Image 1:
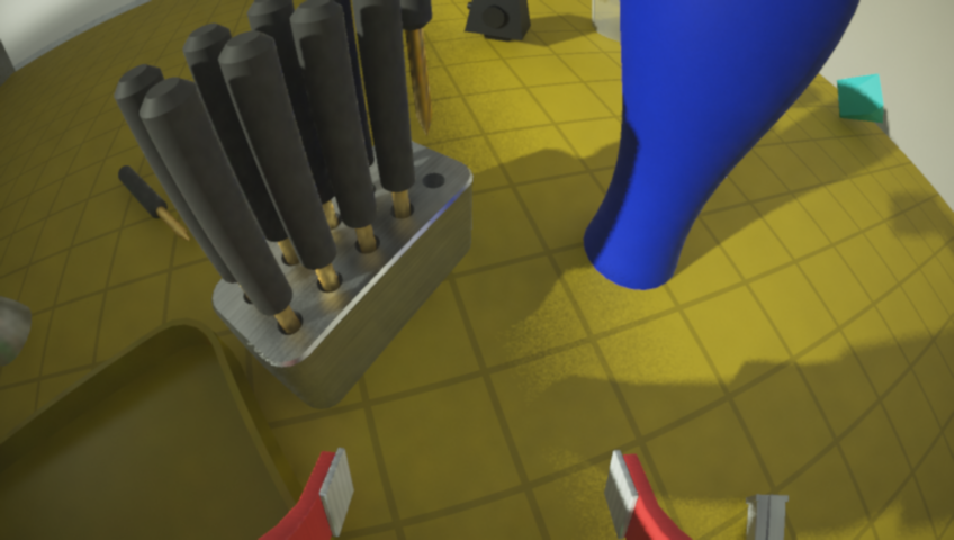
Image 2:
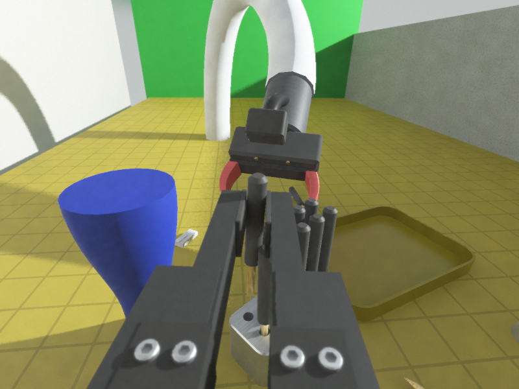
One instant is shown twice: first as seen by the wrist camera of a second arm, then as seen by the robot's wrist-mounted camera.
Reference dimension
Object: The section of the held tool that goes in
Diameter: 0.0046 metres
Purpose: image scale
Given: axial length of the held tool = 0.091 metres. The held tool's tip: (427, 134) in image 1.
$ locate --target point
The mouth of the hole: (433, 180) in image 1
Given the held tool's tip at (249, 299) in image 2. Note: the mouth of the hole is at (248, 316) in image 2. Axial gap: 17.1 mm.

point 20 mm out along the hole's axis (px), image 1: (430, 128)
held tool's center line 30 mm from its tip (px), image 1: (414, 37)
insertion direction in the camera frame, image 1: [-0.03, 0.58, 0.81]
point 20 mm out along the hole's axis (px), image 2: (248, 295)
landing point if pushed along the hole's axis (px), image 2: (249, 317)
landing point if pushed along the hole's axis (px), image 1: (430, 178)
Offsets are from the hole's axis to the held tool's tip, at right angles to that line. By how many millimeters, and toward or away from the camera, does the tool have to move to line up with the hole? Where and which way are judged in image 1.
1.0 mm toward the camera.
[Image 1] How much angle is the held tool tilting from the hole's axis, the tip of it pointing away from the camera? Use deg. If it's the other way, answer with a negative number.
-4
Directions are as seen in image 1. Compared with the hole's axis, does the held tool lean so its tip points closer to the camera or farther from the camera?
closer
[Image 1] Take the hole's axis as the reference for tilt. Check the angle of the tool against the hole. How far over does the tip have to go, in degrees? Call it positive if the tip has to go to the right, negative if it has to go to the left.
-3°
